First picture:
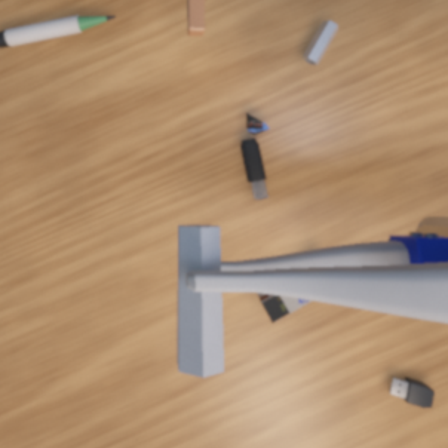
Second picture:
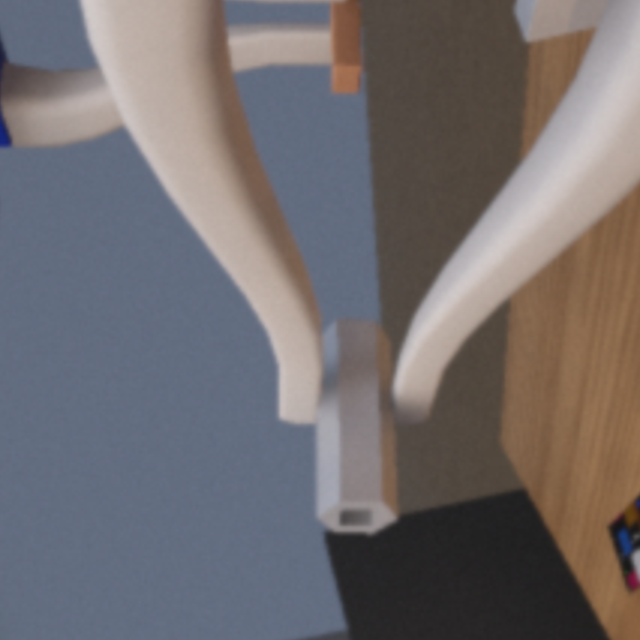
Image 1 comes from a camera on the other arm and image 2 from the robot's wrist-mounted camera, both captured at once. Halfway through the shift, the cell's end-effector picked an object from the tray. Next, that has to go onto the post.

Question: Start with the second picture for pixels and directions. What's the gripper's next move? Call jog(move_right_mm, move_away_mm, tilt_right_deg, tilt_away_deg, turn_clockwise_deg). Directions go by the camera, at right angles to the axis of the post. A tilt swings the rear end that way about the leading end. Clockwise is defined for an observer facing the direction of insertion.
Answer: jog(0.0, 0.0, 0, 0, 0)
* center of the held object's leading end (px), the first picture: [198, 225]
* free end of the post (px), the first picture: [196, 33]
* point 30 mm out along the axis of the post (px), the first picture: [197, 108]
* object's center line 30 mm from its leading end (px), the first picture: [199, 331]
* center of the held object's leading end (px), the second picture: [353, 340]
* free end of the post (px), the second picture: [346, 81]
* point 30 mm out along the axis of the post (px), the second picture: [349, 185]
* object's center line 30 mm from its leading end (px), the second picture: [356, 475]
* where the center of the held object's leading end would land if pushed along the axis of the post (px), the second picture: [346, 81]
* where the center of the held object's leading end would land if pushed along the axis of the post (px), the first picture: [196, 33]

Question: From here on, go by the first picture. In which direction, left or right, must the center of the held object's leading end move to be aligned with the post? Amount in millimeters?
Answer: 0.0 mm
